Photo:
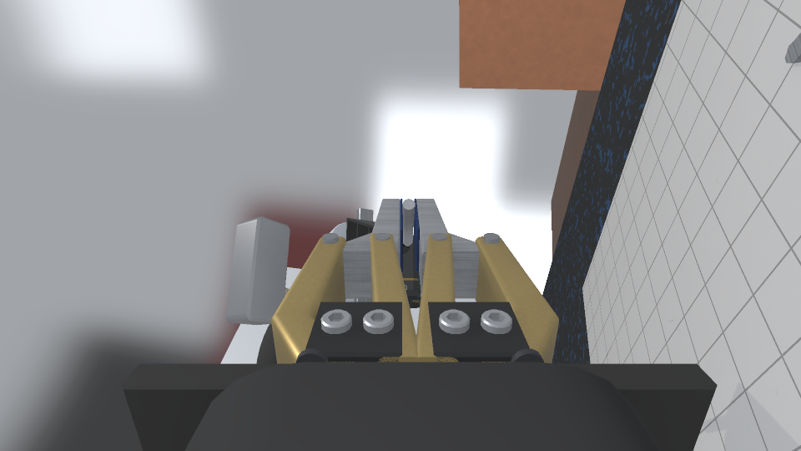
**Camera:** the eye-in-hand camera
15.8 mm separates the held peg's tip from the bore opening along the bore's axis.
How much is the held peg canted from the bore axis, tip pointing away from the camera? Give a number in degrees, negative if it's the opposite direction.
-6.7

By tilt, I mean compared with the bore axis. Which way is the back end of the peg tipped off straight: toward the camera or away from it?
The back end is tipped away from the camera.

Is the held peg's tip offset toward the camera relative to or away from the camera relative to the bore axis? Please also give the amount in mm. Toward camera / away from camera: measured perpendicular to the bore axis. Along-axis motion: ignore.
Toward, 3 mm

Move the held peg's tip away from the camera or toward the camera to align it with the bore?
Away

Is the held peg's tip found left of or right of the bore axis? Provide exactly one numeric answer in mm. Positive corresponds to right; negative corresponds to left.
2

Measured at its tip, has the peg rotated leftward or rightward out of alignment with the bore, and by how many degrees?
Leftward, 5.6°

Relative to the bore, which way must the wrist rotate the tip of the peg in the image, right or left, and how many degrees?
Right, 5.6 degrees

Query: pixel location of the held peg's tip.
[407, 243]

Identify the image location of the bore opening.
[402, 247]

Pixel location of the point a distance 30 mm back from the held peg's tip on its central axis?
[408, 210]

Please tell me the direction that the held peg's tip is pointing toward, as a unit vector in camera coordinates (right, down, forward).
[0.00, 0.45, 0.89]

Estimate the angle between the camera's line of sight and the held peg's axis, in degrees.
24.2°

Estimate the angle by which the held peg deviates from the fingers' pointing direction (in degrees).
48.8°

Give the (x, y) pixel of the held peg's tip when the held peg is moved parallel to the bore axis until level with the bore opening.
[409, 252]

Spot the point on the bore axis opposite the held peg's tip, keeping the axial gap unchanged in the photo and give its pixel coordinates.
[400, 237]
